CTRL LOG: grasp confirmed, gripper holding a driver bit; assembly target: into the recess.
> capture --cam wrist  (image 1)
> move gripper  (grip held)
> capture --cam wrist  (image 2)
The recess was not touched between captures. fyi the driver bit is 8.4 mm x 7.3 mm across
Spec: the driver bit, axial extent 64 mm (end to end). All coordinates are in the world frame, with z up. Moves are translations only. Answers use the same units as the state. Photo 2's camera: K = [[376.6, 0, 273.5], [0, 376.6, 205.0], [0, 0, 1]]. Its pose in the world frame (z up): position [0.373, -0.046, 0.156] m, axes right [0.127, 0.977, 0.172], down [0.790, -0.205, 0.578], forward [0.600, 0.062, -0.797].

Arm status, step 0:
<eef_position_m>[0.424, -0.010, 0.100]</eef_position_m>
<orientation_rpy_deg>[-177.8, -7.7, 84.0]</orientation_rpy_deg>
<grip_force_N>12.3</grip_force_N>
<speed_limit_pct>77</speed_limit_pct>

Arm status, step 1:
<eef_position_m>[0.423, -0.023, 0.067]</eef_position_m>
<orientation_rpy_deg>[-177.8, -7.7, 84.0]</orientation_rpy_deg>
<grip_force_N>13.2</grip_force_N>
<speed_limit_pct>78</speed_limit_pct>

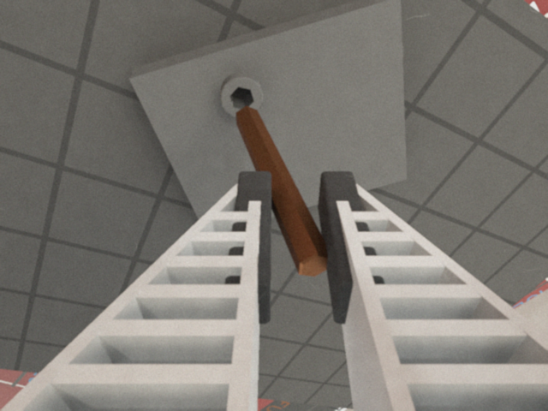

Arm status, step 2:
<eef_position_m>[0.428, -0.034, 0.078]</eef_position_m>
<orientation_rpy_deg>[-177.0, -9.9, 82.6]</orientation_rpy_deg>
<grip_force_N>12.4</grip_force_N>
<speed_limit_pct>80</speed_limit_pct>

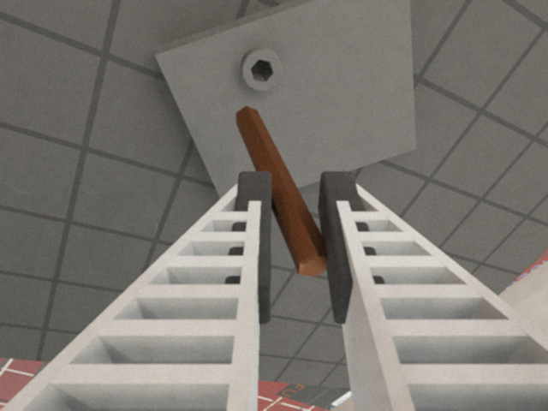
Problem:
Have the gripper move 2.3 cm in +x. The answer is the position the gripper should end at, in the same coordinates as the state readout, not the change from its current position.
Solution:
[0.451, -0.034, 0.078]

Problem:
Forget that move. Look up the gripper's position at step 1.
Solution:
[0.423, -0.023, 0.067]
